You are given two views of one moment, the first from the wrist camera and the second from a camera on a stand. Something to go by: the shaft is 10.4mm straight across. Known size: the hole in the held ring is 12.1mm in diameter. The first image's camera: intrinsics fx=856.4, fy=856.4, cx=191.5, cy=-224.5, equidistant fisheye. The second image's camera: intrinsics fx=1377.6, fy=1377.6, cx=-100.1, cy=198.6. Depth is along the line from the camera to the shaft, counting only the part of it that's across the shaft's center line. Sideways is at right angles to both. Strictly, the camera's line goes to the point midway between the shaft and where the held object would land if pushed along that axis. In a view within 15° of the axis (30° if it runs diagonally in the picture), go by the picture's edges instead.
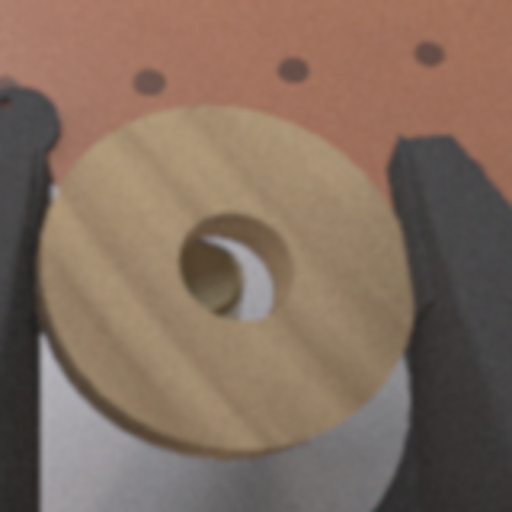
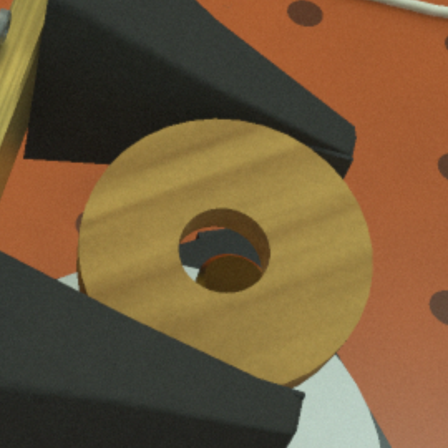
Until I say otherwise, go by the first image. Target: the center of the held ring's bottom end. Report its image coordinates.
(218, 288)
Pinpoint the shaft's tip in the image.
(199, 277)
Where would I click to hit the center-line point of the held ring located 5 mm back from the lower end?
(231, 272)
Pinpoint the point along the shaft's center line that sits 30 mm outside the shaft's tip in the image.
(202, 151)
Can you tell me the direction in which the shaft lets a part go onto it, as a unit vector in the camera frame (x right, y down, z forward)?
[0.00, 0.81, 0.58]
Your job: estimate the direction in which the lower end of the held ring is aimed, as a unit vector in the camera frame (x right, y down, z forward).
[-0.24, 0.79, 0.57]
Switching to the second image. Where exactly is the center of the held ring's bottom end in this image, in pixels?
(216, 267)
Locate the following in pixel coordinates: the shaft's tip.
(234, 281)
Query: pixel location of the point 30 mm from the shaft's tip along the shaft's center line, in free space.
(287, 154)
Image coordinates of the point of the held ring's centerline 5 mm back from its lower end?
(221, 255)
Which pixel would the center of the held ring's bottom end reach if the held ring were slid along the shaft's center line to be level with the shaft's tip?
(209, 285)
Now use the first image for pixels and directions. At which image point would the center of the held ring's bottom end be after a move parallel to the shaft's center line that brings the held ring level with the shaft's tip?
(217, 302)
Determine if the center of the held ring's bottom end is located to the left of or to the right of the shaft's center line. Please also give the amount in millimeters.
Right, 2.1 mm
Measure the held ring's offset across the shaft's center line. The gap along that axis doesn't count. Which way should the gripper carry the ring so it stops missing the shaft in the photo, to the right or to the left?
It should carry it to the left.
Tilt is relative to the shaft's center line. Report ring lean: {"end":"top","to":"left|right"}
{"end":"top","to":"right"}
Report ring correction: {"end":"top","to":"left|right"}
{"end":"top","to":"left"}
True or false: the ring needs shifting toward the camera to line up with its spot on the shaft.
False
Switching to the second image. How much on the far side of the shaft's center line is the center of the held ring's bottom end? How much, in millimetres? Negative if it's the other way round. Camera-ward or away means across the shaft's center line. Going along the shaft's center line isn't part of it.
-2.2
